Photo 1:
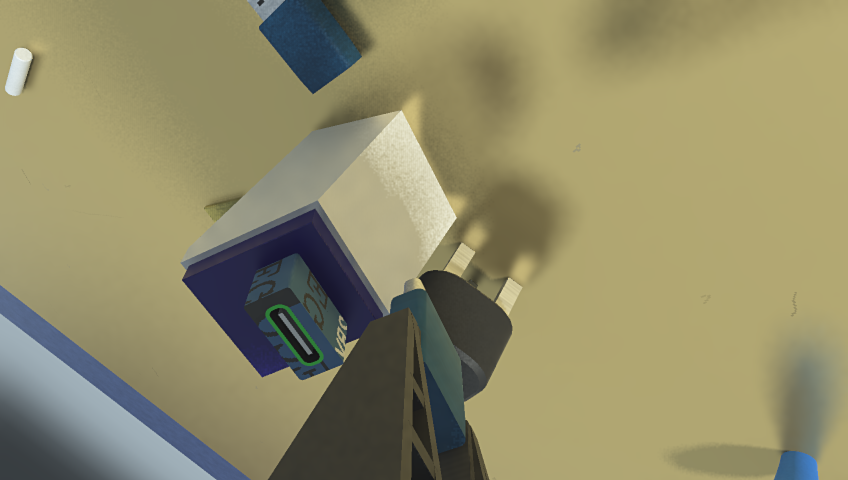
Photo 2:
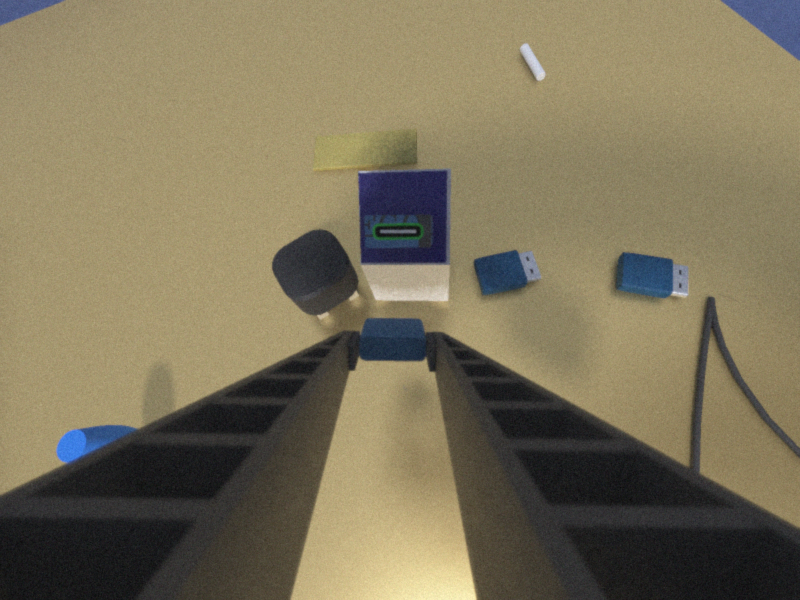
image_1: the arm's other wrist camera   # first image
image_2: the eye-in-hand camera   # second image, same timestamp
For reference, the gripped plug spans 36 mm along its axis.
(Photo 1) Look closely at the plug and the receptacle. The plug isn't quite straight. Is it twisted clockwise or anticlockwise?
clockwise
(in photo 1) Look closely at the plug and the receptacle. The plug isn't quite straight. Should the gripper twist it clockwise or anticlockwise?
anticlockwise
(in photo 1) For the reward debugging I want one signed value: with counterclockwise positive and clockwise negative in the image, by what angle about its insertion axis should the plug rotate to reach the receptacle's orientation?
1.6°
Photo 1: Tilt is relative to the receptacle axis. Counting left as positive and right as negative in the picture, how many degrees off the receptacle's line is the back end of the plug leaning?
3.4°
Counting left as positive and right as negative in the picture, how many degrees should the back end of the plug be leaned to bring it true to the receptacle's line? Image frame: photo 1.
-3.4°
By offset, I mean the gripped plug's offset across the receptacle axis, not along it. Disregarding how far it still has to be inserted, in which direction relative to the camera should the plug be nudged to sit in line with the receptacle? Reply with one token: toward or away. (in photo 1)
away
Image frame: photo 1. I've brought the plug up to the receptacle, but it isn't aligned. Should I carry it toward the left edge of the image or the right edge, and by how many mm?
The left edge, 32.7 mm
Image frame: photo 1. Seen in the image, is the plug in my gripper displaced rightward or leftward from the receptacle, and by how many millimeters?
Rightward, 32.7 mm
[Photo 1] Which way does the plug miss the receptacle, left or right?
right
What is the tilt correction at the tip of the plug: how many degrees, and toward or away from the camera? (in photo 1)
5.5° toward the camera
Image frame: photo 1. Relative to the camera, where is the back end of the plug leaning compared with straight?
Toward the camera
